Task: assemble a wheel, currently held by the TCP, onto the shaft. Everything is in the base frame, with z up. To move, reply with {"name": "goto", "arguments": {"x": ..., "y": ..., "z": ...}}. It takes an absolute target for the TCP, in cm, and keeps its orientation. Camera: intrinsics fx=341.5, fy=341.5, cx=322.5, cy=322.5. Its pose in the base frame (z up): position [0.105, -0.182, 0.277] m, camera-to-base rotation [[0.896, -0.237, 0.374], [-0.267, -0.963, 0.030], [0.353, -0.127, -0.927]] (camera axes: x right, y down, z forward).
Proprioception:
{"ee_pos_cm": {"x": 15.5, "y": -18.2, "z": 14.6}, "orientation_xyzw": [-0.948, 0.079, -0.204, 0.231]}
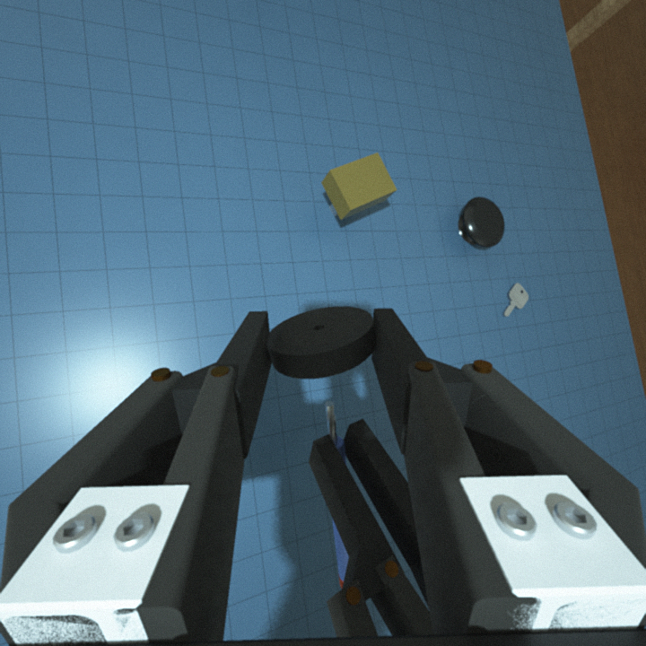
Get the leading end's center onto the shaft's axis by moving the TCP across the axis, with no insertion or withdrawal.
{"name": "goto", "arguments": {"x": 15.6, "y": -18.1, "z": 14.4}}
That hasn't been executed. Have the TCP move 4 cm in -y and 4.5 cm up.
{"name": "goto", "arguments": {"x": 15.5, "y": -22.2, "z": 19.1}}
